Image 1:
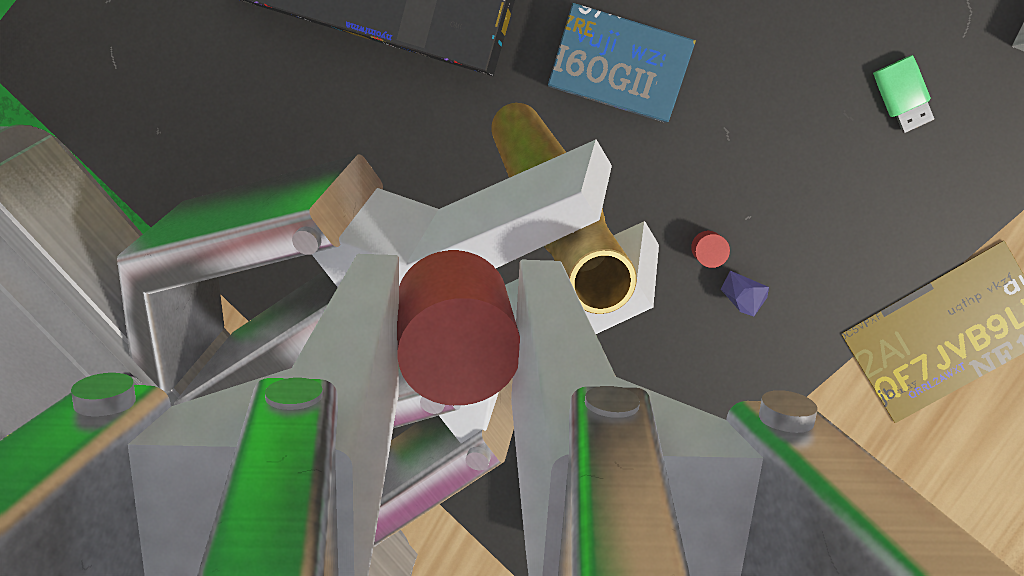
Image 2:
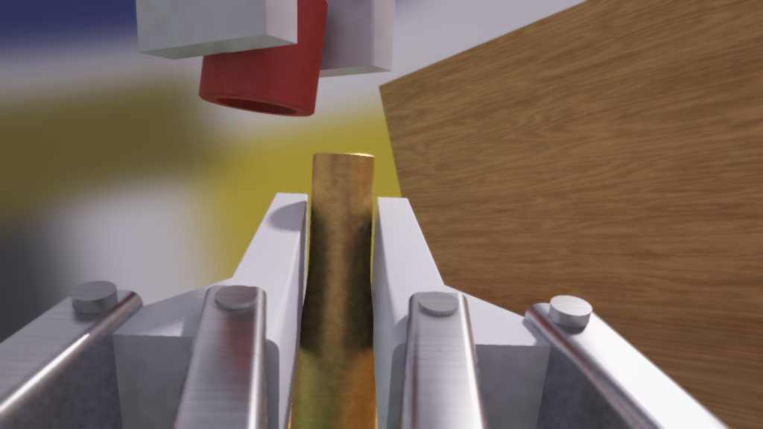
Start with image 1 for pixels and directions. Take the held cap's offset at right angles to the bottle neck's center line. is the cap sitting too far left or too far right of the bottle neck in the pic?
too far left
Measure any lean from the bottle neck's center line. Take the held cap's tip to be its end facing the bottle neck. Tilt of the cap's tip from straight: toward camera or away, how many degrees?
Toward, 5°
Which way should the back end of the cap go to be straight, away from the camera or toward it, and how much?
Toward the camera, 5 degrees.
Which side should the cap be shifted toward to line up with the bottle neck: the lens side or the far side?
the far side
